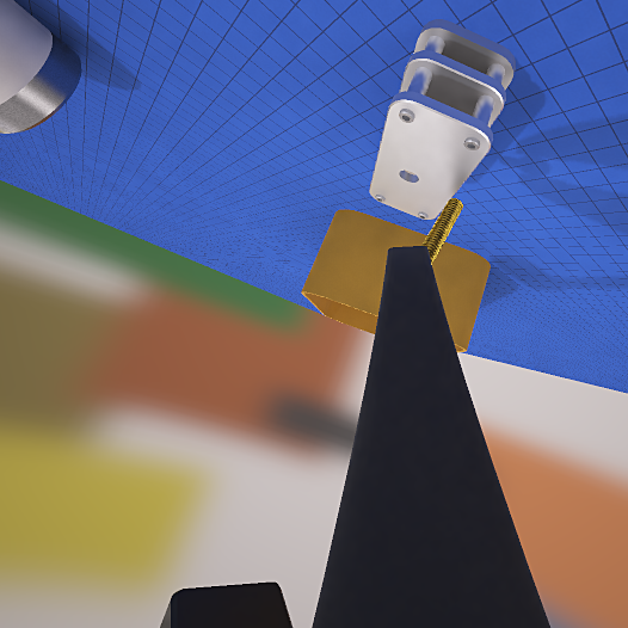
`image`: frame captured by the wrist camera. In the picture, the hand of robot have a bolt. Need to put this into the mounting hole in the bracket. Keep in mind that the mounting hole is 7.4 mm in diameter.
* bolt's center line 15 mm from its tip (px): [440, 230]
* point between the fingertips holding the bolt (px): [409, 273]
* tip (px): [455, 204]
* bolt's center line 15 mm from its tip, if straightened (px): [443, 241]

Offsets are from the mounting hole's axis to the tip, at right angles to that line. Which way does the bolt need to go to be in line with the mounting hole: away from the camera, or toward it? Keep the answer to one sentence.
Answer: It needs to go toward the camera.

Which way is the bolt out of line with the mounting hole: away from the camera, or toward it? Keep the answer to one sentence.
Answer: It is out of line away from the camera.

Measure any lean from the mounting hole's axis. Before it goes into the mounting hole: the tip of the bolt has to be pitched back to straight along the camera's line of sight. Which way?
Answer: Toward the lens

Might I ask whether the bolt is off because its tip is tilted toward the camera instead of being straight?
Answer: No
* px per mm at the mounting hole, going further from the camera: 1.4
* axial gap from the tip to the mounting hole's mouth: 2.1 mm
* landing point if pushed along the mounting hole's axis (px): [457, 199]

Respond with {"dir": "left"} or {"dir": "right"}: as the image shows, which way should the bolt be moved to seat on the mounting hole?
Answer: {"dir": "left"}
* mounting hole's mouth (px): [408, 176]
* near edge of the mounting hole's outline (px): [409, 171]
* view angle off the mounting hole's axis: 62 degrees
